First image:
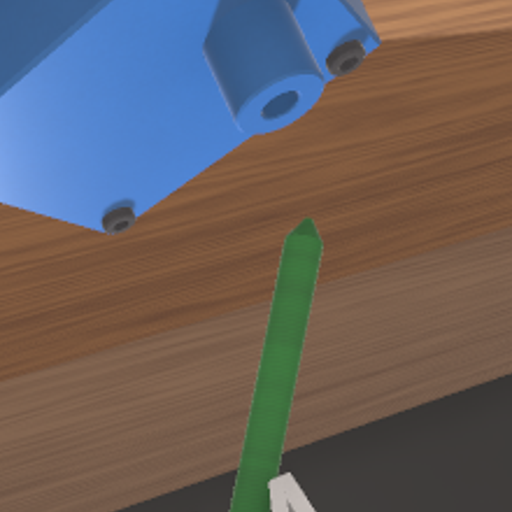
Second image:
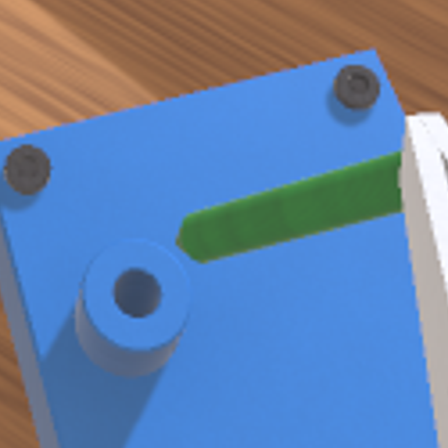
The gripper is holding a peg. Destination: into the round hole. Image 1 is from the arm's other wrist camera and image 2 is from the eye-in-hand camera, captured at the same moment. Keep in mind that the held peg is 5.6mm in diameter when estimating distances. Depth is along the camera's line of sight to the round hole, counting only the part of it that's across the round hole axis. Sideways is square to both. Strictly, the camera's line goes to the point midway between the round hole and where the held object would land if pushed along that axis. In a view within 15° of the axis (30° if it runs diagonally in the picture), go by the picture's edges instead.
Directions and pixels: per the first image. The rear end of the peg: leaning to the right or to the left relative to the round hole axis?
left
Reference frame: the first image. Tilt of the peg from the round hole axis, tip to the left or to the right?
right
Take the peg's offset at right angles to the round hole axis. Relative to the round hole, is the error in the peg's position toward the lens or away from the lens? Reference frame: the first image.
Away from the lens
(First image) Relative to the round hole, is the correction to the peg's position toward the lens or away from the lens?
Toward the lens
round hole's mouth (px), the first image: (281, 105)
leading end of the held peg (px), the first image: (308, 219)
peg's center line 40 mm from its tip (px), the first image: (253, 494)
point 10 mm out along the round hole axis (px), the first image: (309, 165)
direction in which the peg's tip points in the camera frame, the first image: [0.20, -0.98, 0.07]
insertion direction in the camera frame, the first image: [-0.39, -0.91, 0.15]
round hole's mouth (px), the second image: (136, 293)
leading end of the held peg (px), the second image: (178, 243)
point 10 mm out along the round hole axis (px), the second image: (145, 269)
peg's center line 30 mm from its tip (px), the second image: (381, 186)
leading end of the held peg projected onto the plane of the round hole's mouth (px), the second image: (162, 285)
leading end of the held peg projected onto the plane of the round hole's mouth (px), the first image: (262, 119)
